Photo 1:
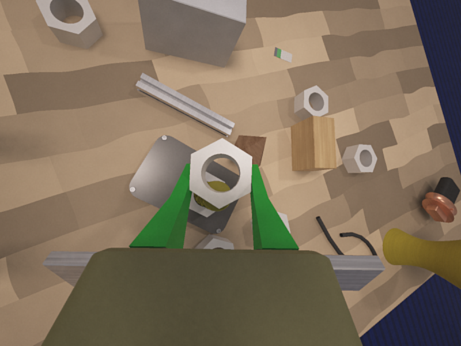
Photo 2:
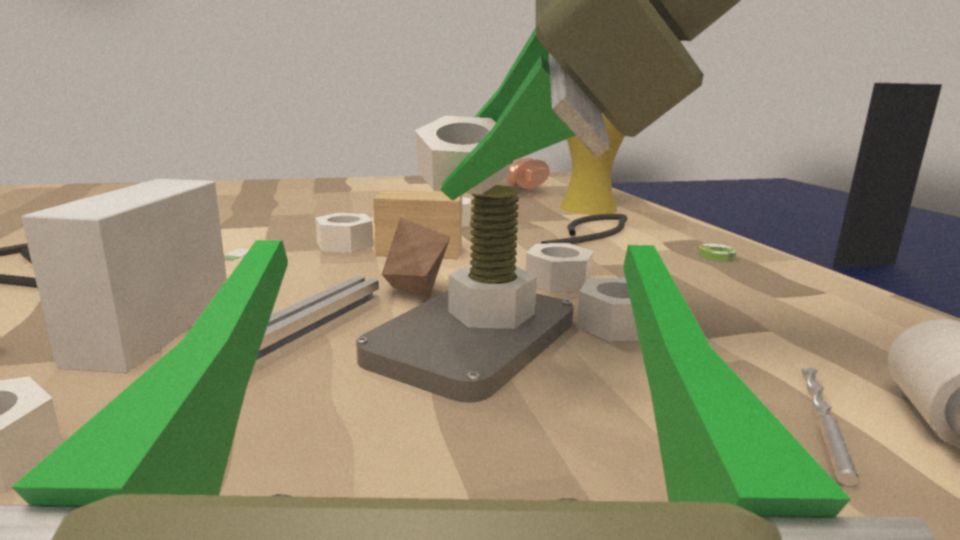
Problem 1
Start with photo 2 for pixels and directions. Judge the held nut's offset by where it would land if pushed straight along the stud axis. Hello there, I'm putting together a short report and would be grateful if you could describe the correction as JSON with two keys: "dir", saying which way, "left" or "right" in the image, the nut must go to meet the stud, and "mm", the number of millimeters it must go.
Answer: {"dir": "right", "mm": 15.7}
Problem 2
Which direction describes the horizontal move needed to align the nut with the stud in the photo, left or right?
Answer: Right
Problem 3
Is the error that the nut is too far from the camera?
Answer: Yes
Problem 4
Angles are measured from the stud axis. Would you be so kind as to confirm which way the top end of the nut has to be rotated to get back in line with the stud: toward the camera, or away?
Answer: Away
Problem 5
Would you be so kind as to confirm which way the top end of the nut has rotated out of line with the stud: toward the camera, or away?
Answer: Toward
